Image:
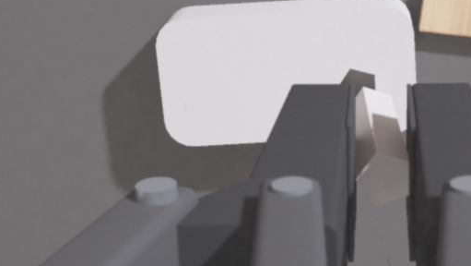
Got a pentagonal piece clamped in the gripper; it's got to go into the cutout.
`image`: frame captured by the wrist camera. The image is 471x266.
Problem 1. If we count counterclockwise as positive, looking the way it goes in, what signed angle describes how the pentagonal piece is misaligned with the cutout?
-3°
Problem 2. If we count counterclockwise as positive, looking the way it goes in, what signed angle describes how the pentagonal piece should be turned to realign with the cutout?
3°
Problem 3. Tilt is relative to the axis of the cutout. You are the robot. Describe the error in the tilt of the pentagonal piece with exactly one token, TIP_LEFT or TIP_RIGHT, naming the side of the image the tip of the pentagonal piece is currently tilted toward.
TIP_LEFT
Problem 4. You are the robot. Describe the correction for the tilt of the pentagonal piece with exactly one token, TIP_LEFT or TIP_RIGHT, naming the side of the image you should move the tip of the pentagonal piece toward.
TIP_RIGHT
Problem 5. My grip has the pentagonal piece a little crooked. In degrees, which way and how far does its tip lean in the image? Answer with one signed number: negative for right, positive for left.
3°
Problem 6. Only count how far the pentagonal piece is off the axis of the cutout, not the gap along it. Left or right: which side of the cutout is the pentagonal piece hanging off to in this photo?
right
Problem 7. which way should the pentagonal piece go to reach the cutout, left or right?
left
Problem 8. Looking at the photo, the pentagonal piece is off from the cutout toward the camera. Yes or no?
Yes
